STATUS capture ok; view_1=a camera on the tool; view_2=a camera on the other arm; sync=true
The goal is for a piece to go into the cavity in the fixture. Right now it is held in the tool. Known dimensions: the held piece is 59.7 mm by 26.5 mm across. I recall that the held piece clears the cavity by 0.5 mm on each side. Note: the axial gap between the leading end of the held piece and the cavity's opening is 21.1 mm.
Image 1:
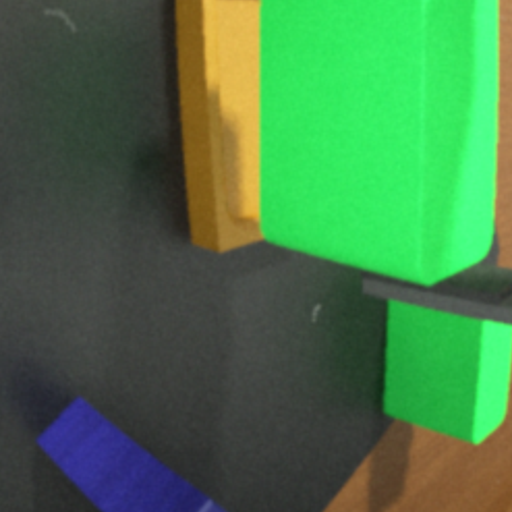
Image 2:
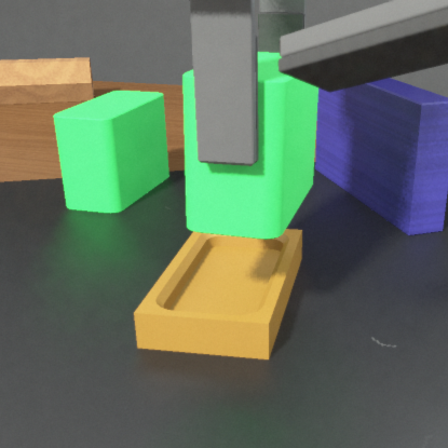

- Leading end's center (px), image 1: (303, 101)
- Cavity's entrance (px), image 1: (267, 98)
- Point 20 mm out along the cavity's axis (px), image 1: (327, 98)
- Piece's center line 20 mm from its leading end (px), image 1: (376, 105)
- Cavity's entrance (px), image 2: (228, 266)
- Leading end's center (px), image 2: (255, 203)
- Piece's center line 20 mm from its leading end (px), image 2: (257, 136)
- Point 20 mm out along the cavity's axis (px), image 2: (226, 205)
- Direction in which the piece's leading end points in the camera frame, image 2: [-0.03, 0.89, 0.46]
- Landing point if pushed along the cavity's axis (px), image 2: (256, 267)
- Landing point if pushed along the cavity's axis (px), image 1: (240, 101)
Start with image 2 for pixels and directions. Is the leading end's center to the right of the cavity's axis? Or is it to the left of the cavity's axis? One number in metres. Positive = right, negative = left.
0.0088
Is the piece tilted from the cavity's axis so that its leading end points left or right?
Left
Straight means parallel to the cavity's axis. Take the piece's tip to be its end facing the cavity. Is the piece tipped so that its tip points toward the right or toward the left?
Its tip points toward the left.
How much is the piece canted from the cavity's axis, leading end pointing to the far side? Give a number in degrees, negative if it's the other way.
-1
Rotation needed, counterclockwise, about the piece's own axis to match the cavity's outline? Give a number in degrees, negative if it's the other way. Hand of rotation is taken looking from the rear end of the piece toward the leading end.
3
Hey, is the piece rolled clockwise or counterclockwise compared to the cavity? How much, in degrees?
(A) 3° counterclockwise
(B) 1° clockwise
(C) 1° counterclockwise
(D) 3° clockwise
D
